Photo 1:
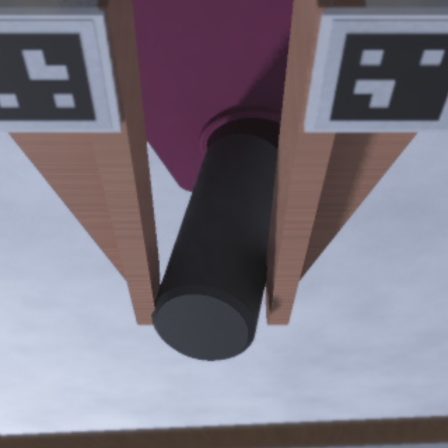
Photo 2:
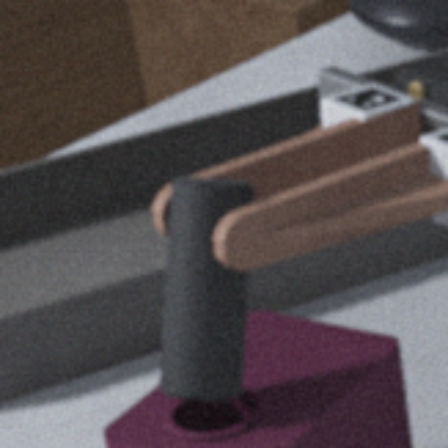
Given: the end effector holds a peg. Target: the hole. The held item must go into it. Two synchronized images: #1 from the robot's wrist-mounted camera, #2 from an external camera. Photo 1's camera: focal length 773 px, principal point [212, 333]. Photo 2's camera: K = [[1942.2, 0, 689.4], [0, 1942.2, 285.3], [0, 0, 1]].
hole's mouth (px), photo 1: [251, 145]
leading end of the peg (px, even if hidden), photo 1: [245, 168]
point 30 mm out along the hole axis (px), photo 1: [253, 272]
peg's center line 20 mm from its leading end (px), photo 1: [229, 226]
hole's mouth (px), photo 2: [214, 410]
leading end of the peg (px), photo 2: [200, 394]
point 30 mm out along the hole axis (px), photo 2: [193, 293]
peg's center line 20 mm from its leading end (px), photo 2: [206, 306]
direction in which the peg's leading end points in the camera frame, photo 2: [-0.08, 0.99, 0.09]
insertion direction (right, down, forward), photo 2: [0.04, 0.88, 0.48]
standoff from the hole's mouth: 5 mm
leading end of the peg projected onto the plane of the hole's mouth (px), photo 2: [204, 411]
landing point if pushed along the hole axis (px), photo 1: [244, 150]

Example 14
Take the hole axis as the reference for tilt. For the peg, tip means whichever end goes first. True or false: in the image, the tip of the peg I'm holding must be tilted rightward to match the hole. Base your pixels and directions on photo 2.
True

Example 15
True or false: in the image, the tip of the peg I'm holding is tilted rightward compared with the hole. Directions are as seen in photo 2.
False

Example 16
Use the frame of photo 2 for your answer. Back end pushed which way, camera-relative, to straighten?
Toward the camera.

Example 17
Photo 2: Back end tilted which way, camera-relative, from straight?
Away from the camera.
